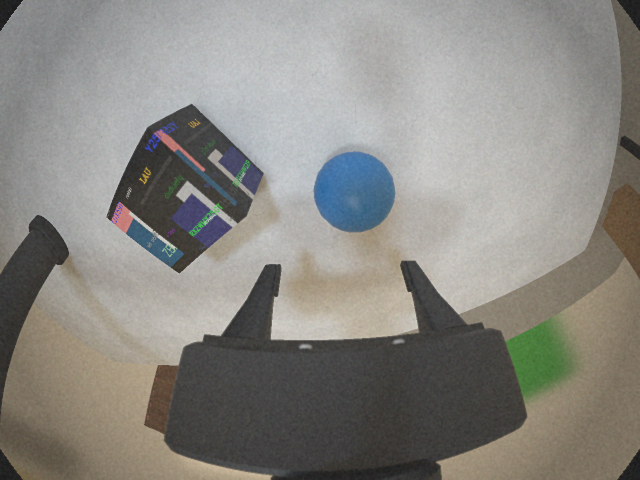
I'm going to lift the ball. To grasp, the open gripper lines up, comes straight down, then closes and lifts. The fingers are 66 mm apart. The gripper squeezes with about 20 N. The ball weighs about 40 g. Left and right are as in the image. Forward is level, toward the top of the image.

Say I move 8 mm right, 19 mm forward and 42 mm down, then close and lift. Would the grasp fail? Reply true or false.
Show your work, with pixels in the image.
Open fingertips: (297, 194) and (400, 193)
Their height above the table: 25 mm
Way in: clear.
The fingers overlap it by 26 mm from their tips.
Width at the pads: 50 mm
Once gripped, the pads press on it head-on.
Weight: about 40 g
Center of mass: (354, 191), 1 mm horizontally from the middle of where it's gripped
The pads can hold that.
Answer: false

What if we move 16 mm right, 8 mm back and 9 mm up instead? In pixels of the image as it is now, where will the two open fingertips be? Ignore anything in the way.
(310, 287) and (425, 282)

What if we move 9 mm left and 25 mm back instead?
(272, 291) and (377, 289)

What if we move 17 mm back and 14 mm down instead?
(286, 266) and (389, 263)

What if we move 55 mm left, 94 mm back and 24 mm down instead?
(239, 310) and (308, 311)
